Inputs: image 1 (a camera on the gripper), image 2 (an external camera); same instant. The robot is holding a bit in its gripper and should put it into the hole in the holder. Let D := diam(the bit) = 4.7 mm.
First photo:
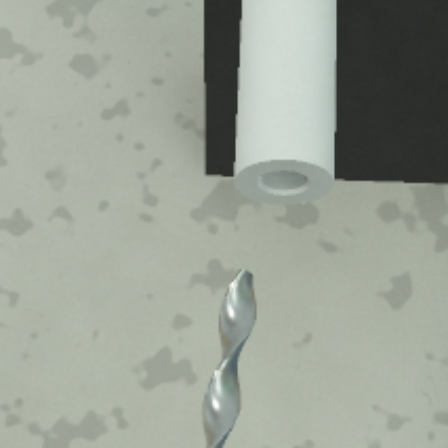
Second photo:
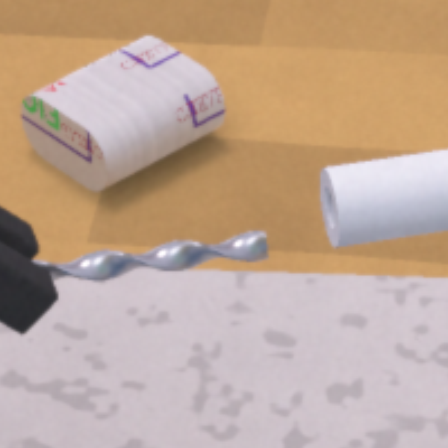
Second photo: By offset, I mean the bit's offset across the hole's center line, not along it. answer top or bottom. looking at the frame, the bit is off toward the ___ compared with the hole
bottom
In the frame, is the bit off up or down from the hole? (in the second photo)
down
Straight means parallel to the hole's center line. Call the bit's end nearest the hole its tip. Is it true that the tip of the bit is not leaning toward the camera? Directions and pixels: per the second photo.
No
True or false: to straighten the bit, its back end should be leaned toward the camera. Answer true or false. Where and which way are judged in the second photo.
true
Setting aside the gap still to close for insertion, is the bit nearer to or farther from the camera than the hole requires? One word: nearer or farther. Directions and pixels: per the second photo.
farther
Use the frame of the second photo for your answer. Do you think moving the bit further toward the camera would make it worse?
No
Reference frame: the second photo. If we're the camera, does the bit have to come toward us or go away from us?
toward us
